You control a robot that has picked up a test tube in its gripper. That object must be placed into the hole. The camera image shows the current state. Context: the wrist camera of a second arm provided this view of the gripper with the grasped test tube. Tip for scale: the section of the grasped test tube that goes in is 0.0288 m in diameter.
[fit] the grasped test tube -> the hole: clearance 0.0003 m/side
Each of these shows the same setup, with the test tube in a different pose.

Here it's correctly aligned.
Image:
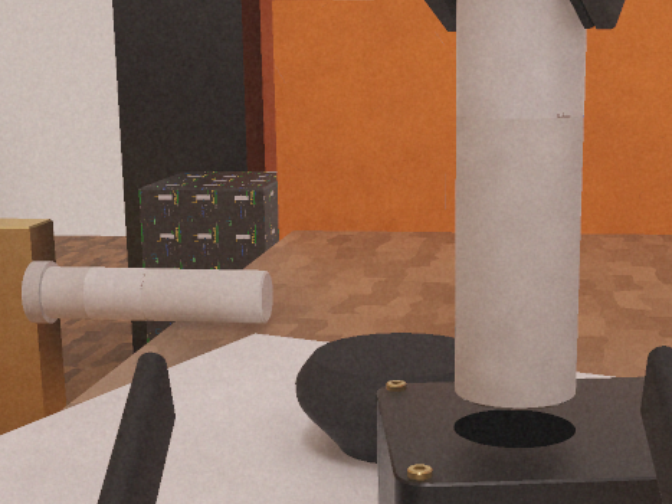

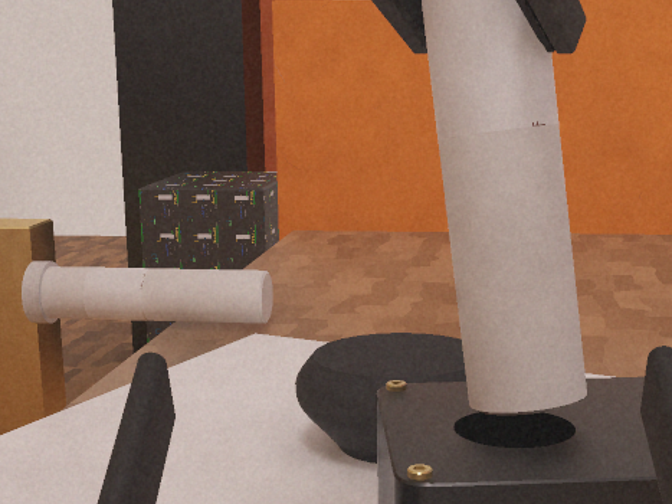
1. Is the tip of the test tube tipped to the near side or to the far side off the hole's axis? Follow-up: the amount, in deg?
5.3° to the near side
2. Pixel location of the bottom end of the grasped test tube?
[528, 402]
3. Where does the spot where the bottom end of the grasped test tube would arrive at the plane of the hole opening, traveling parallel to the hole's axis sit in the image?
[527, 420]
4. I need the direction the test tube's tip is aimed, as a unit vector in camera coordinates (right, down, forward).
[0.12, 0.98, 0.12]
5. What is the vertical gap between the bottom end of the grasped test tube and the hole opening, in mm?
4.5

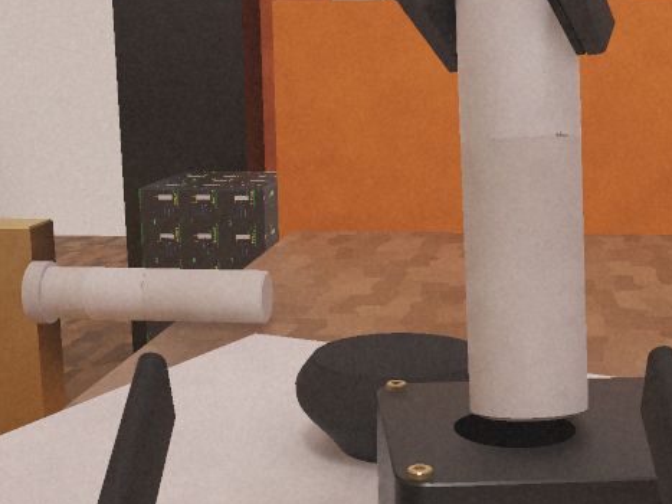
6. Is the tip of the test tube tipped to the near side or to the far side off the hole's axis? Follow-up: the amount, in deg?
8.2° to the near side
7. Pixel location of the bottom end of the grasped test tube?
[528, 412]
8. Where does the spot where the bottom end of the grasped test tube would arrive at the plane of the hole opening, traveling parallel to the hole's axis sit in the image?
[528, 420]
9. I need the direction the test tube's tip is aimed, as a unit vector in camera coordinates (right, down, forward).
[0.04, 1.00, 0.09]
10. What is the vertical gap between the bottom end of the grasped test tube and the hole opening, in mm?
2.1

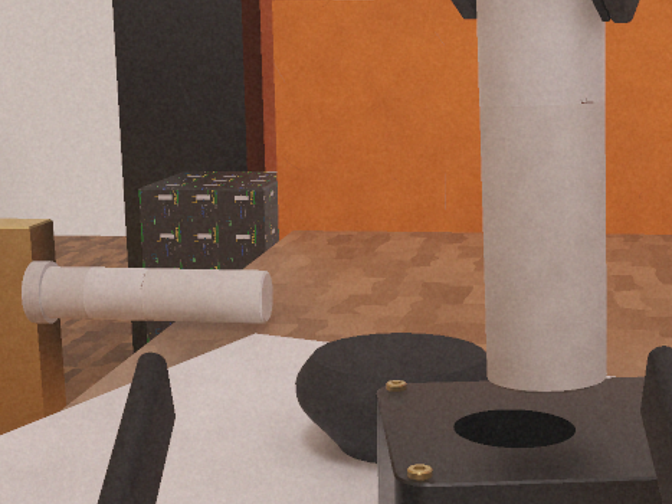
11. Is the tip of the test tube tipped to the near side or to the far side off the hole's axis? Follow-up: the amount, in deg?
0.9° to the near side
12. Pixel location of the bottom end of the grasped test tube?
[546, 379]
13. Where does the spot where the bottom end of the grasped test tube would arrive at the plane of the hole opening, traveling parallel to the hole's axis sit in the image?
[545, 421]
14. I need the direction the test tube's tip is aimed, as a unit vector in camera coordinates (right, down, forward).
[0.05, 0.98, 0.21]
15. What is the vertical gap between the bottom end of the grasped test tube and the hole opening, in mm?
10.7

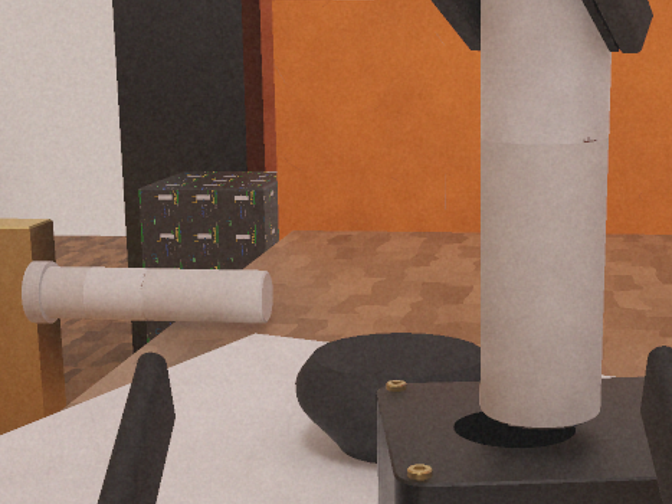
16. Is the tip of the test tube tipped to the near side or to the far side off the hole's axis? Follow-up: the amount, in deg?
2.7° to the far side
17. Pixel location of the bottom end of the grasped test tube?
[539, 410]
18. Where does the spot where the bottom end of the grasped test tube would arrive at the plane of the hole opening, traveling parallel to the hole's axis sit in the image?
[539, 425]
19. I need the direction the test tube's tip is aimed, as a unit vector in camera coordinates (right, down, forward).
[0.02, 0.96, 0.28]
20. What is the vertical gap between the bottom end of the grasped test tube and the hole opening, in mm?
3.8

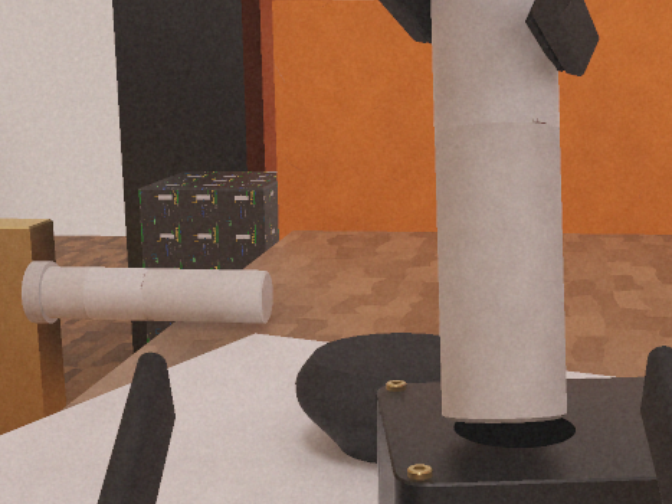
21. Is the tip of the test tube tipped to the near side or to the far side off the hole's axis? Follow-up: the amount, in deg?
13.1° to the near side
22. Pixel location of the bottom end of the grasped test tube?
[504, 418]
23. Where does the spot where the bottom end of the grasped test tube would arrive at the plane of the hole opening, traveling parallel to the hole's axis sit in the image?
[503, 442]
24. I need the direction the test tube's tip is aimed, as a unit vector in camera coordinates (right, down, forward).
[0.03, 1.00, 0.00]
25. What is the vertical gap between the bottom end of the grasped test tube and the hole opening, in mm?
5.9

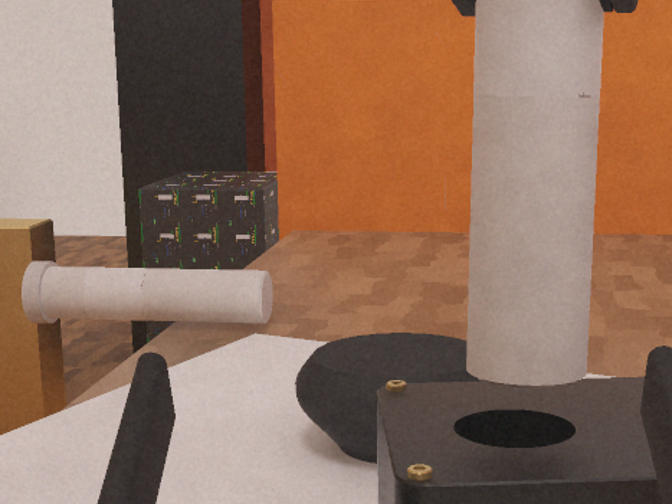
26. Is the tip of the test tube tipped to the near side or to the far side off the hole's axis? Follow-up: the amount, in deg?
1.9° to the near side
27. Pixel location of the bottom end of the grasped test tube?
[525, 374]
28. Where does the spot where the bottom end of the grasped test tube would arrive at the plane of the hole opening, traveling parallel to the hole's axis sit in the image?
[524, 423]
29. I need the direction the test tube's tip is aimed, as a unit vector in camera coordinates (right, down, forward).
[-0.01, 0.98, 0.20]
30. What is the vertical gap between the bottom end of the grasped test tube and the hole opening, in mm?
12.4

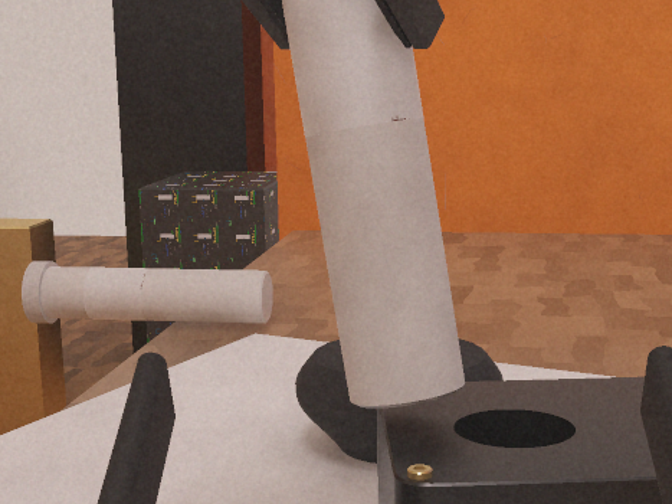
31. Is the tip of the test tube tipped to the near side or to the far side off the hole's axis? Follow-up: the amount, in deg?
5.4° to the near side
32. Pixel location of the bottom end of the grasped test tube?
[408, 395]
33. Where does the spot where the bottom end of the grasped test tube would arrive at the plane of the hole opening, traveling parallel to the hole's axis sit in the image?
[408, 417]
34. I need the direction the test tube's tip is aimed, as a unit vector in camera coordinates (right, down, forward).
[0.16, 0.98, 0.13]
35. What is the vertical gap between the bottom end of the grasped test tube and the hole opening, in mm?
5.8
